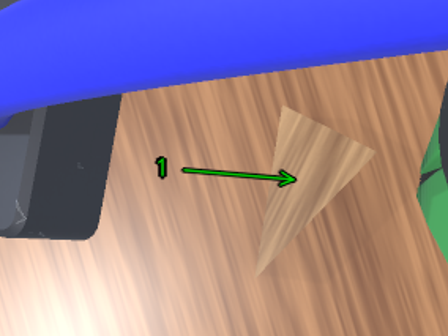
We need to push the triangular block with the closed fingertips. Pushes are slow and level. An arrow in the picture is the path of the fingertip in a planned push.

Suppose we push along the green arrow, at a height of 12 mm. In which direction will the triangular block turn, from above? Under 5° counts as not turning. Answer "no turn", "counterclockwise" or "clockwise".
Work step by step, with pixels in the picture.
The push goes from [183, 170] to [293, 179].
In the picture, it goes mostly right.
The center of mass is at [303, 180].
The push's line passes through the center of mass.
Pushing right, through the center of mass, slides it with almost no turn.
Answer: no turn
